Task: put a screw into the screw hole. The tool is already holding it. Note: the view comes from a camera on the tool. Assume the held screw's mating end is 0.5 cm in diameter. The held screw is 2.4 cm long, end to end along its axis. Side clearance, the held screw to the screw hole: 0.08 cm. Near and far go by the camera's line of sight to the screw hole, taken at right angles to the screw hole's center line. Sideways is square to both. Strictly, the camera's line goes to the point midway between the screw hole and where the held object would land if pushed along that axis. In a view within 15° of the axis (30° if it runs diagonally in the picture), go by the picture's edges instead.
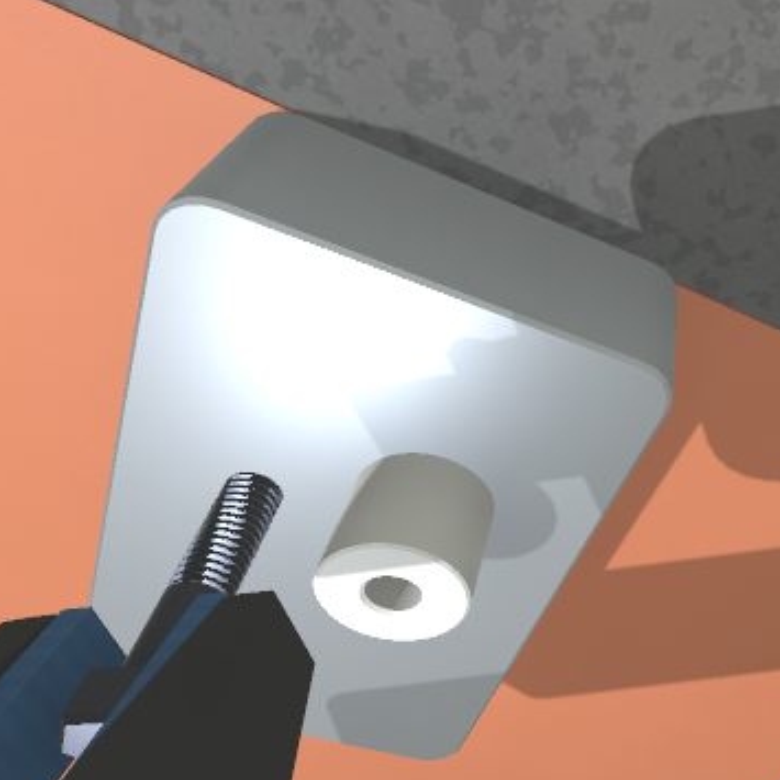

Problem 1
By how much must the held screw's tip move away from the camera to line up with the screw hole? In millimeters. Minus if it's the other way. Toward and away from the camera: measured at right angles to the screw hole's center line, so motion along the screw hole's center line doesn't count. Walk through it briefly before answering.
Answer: Tip at (255,489), screw hole at (392,596)
Gap along the axis ≈ 9.7 mm
Pushed straight in, it lands at (295,418)
Its miss has a component of 142.0 px nearer to the camera
Scale that way ≈ 6.18 px/mm
Offset = 142.0 / 6.18 = 23.0 mm
=> +23.0

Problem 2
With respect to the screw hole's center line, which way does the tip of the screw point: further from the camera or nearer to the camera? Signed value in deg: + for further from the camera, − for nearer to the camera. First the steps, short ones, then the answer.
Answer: If it were straight, the screw would be seen about 51° from end-on
It's seen about 53° from end-on
Its tail end leans 53 - 51 = 2° further from the camera, so its tip points nearer to the camera
=> -2
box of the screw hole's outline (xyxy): [363, 578, 421, 614]
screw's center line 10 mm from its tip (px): (206,581)
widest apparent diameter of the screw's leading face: 59 px
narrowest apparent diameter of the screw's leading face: 34 px
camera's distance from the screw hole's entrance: 11.8 cm
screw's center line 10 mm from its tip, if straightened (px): (204,578)
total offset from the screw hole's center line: 28.2 mm
